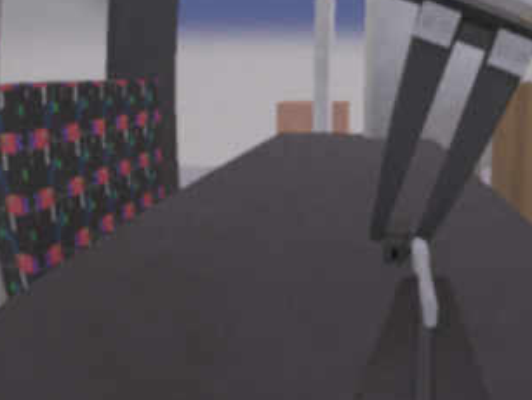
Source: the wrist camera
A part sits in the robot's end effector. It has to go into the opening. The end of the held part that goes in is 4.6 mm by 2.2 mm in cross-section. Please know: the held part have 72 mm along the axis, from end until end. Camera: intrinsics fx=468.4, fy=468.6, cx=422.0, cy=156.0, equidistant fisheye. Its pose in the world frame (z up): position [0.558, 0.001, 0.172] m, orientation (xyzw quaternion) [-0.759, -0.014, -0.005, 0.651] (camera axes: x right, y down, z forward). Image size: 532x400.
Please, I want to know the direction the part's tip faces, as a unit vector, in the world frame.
[-0.07, 1.00, -0.06]
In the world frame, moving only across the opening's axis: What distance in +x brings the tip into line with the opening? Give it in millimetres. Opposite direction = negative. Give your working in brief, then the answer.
Move right ≈ -8.9 mm, along [0.99, -0.01, -0.13]
Move away from the camera ≈ 6.4 mm, along [-0.13, -0.06, -0.99]
x: -8.9 × 0.99 + 6.4 × -0.13 = -9.6 mm
Answer: -9.6
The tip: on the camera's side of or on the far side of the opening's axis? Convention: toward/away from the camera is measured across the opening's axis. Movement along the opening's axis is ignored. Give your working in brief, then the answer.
Tip at [417, 243], opening at [394, 253]
Gap along the axis ≈ 0.5 mm
Pushed straight in, it lands at [417, 242]
Its miss has a component of 14.4 px towards the camera
Scale that way ≈ 2.25 px/mm
Offset = 14.4 / 2.25 = 6.4 mm
Answer: Camera's side
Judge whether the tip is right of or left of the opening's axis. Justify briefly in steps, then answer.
Tip at [417, 243], opening at [394, 253]
Gap along the axis ≈ 0.5 mm
Pushed straight in, it lands at [417, 242]
Its miss has a component of 21.2 px right
Scale that way ≈ 2.37 px/mm
Offset = 21.2 / 2.37 = 8.9 mm
Answer: Right
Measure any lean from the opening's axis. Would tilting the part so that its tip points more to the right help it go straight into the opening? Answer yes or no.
yes
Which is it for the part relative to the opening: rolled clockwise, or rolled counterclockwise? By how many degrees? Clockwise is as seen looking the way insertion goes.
Unclear from this view: probably between 12 deg clockwise and 28 deg counterclockwise. I'd look again from closer, or from another side.
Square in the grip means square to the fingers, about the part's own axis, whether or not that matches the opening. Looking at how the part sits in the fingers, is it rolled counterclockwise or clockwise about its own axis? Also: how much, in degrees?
Hard to tell from this view: probably between 20 deg clockwise and 19 deg counterclockwise. I'd look again from closer, or from another side.
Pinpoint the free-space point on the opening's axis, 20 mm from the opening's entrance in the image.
[390, 269]
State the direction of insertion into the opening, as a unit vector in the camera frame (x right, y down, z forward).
[0.01, -0.09, 1.00]
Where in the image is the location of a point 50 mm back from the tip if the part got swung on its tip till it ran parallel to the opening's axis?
[414, 286]
